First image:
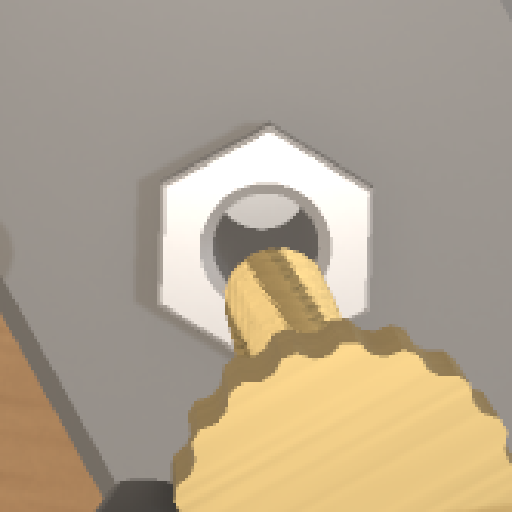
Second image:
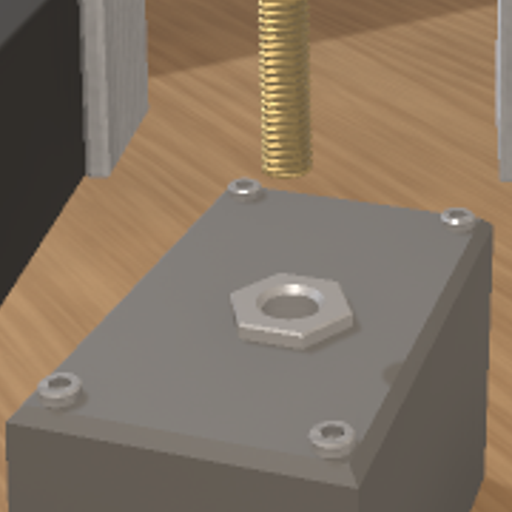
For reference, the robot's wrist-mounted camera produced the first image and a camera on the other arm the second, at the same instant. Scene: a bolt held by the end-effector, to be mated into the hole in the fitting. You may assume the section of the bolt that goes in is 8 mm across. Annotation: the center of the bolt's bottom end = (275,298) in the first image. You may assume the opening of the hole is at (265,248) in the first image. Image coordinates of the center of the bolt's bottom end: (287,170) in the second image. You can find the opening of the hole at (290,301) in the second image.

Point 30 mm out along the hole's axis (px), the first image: (270,328)
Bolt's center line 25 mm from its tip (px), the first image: (306,385)
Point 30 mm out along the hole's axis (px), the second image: (291,121)
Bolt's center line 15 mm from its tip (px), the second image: (285,75)
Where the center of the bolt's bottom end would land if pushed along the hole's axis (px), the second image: (286,301)
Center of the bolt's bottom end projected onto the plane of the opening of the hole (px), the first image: (271,242)
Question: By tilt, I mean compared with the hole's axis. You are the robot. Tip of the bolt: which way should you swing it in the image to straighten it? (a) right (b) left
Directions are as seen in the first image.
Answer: a
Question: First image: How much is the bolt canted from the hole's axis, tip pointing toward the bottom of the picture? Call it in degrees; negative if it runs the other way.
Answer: -1.1
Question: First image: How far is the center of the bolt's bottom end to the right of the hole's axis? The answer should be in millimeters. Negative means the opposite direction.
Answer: +0.5
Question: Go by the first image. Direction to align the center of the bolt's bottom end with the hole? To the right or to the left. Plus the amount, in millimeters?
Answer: 0.5 mm left
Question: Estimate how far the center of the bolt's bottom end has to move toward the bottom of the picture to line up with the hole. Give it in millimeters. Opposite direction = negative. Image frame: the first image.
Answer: +0.5
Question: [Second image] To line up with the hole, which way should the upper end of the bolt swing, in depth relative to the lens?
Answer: Toward the lens
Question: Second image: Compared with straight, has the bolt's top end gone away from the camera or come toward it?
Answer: Away
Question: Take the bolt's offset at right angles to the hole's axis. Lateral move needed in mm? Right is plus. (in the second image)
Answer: 0.7 mm
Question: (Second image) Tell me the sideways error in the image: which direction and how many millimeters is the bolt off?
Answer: Left, 0.7 mm
